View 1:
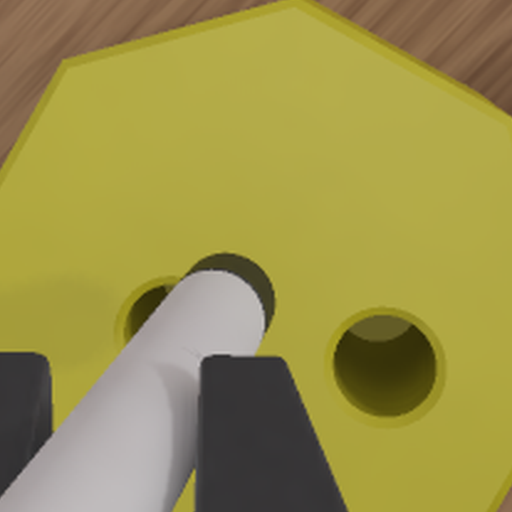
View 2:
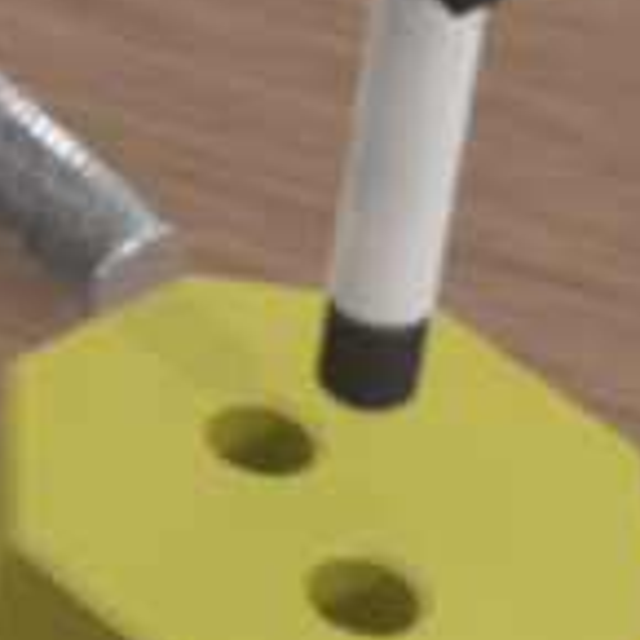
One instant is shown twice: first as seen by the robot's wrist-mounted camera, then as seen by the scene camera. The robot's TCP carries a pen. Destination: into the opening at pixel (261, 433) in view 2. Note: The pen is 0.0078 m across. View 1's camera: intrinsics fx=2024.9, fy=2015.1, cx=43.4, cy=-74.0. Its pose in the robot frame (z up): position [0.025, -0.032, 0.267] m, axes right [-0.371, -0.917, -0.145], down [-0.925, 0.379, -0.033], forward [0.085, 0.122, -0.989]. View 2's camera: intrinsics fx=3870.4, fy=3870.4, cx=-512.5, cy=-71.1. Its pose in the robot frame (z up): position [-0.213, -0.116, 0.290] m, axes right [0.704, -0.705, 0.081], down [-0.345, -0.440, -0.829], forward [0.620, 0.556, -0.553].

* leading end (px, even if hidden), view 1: (228, 298)
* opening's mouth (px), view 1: (173, 336)
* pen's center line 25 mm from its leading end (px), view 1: (182, 367)
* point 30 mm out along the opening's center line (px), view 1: (138, 407)
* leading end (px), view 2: (364, 389)
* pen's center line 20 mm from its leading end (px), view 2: (400, 173)
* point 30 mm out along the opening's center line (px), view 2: (339, 125)
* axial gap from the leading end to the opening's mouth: 7 mm
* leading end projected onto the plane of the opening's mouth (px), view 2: (345, 463)
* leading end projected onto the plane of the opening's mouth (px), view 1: (233, 285)
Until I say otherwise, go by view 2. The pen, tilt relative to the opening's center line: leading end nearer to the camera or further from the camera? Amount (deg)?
1 deg nearer
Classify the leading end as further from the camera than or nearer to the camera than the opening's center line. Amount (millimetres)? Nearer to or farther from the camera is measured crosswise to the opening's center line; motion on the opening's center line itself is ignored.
1 mm nearer
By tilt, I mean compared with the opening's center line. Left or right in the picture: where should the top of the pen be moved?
Right
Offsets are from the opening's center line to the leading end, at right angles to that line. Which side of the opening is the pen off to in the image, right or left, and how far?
Right, 7 mm
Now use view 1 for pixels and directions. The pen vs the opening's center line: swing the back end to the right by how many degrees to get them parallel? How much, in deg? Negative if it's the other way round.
4
